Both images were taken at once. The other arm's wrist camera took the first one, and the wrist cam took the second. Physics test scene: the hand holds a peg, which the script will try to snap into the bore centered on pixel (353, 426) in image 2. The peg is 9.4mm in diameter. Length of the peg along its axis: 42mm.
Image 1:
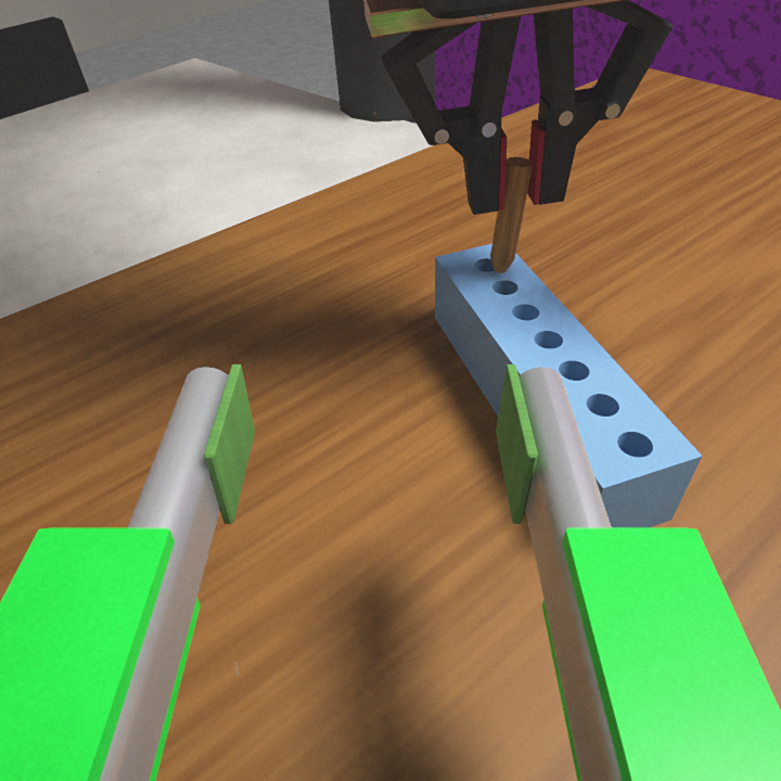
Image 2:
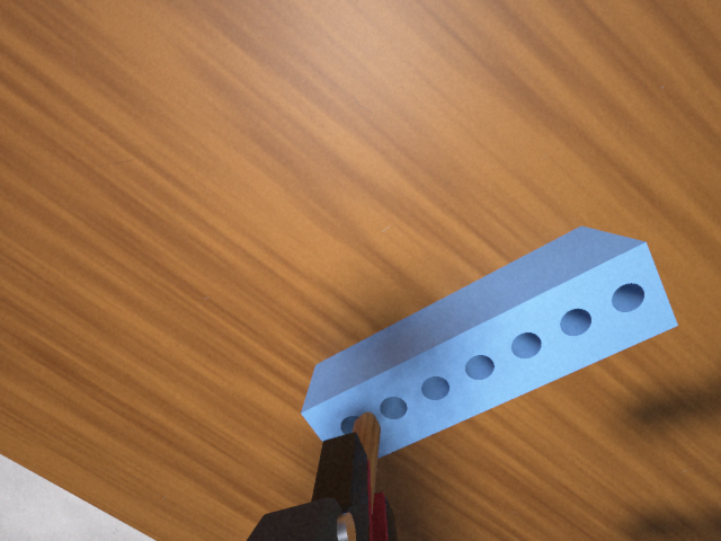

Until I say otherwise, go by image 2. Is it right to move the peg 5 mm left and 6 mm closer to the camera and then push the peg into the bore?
Not yet. That move goes the wrong way. Swing the peg's rear end 5° right and 4° farther from the camera, pivoting on its tip. Move the peg 5 mm left and 6 mm farther from the camera. Then push it straight in.
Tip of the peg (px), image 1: (500, 270)
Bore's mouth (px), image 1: (486, 265)
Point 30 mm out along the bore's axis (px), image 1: (491, 194)
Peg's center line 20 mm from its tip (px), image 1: (508, 222)
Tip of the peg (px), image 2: (368, 417)
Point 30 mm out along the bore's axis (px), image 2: (347, 506)
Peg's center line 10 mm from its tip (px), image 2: (365, 437)
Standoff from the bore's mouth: 2 mm
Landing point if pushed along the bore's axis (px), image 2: (368, 414)
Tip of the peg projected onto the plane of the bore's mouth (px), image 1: (499, 273)

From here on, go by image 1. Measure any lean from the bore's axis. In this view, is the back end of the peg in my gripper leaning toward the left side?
No

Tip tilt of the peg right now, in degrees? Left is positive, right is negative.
+5°
